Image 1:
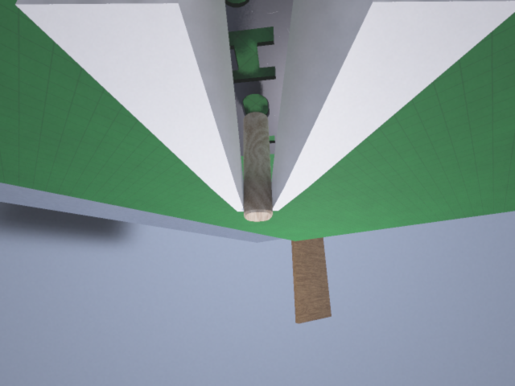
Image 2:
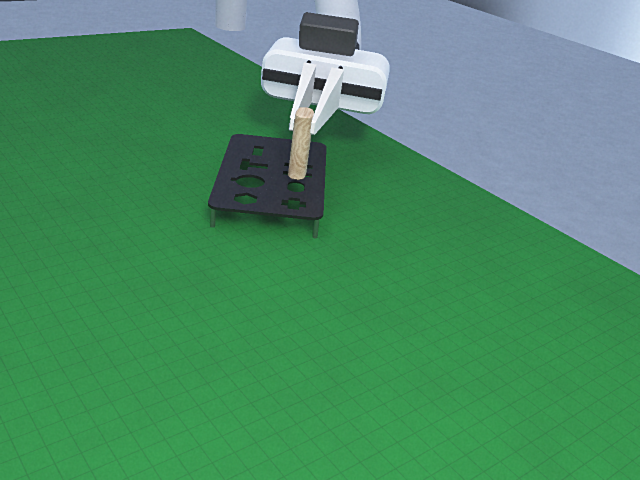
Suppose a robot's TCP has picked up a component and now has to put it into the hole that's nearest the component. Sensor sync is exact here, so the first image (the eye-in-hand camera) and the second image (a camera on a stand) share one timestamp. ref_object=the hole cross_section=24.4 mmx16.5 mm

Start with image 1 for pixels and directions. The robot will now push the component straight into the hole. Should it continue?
No. Roll the component 7° anticlockwise, as seen from its tail end. Then push it straight in.
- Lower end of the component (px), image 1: (255, 123)
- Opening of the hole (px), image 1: (255, 108)
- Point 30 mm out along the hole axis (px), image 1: (255, 145)
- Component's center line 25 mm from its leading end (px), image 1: (256, 155)
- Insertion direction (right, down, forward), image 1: [0.00, -0.93, 0.37]
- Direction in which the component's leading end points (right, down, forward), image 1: [-0.03, -0.94, 0.34]
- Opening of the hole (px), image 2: (296, 185)
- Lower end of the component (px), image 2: (297, 174)
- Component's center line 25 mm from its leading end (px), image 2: (299, 151)
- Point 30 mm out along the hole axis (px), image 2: (298, 157)
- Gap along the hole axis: 12.1 mm
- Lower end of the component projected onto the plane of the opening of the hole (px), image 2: (295, 185)
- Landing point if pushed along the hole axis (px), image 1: (255, 108)
